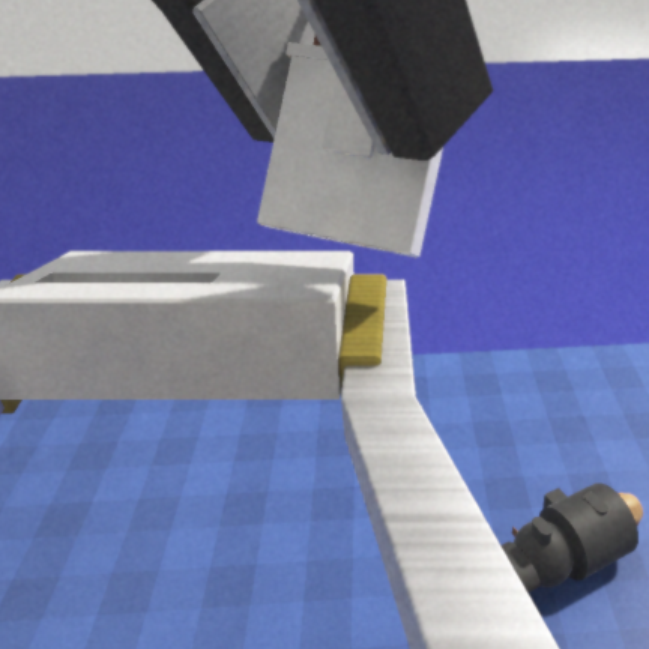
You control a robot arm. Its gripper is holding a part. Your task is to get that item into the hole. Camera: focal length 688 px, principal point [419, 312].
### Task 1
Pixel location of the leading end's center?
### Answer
[337, 240]

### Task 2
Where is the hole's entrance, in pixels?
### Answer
[129, 277]

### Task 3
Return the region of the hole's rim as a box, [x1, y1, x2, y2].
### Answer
[32, 272, 221, 283]

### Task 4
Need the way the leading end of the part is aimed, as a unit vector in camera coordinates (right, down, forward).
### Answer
[-0.21, 0.98, 0.03]

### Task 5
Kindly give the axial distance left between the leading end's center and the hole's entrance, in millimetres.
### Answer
5

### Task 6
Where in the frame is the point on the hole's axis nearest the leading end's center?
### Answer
[125, 248]

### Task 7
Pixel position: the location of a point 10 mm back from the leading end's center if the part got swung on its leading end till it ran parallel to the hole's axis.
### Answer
[334, 178]

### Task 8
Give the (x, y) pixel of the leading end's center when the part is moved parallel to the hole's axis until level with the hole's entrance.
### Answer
[338, 269]

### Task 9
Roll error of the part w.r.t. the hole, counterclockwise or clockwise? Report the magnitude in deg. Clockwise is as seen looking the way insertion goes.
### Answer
17.1 deg clockwise

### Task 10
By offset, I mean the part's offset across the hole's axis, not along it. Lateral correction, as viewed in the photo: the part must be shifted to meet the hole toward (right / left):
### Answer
Left

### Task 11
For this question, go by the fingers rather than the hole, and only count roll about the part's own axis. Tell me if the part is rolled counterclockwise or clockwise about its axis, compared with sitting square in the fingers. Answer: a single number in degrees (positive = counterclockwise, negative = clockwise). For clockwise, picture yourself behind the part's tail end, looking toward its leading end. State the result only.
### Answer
26.7

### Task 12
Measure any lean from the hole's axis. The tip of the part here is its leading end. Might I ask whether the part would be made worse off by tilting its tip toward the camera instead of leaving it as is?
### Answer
Yes

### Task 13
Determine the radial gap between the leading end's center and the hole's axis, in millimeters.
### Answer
33
